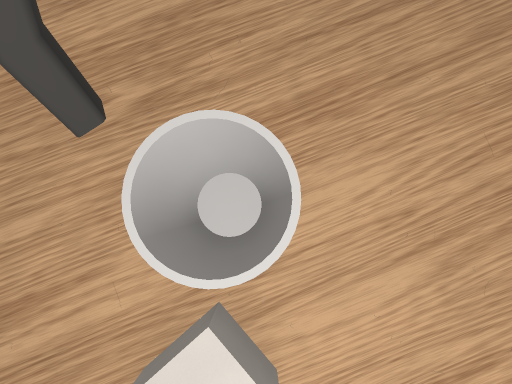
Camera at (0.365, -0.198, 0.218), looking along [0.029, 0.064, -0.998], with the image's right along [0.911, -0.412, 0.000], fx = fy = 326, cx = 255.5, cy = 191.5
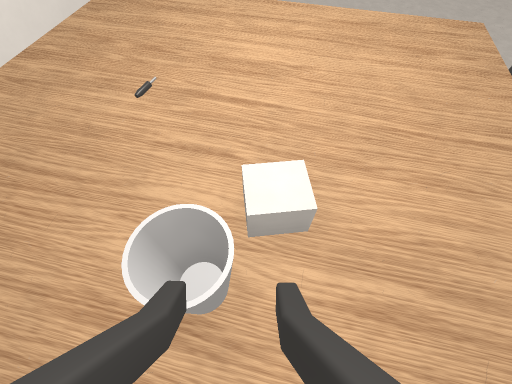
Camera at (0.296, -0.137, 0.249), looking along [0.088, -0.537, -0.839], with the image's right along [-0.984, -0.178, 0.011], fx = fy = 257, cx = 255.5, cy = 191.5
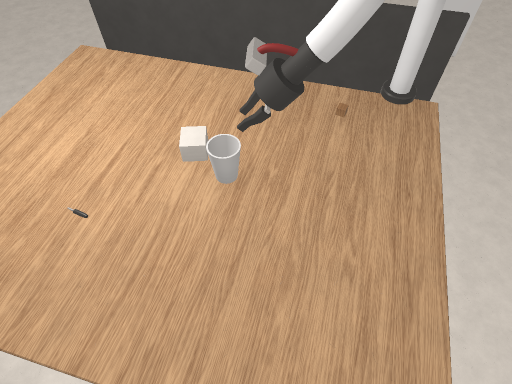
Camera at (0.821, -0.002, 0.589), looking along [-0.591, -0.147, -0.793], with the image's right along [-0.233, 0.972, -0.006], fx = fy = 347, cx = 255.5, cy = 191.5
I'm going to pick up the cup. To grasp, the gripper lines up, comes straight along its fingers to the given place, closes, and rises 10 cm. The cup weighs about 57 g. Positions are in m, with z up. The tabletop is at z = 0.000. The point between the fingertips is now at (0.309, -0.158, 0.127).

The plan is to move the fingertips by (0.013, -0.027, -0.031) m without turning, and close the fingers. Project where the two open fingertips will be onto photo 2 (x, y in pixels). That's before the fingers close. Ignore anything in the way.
(191, 256) and (257, 257)

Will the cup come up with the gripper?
No.
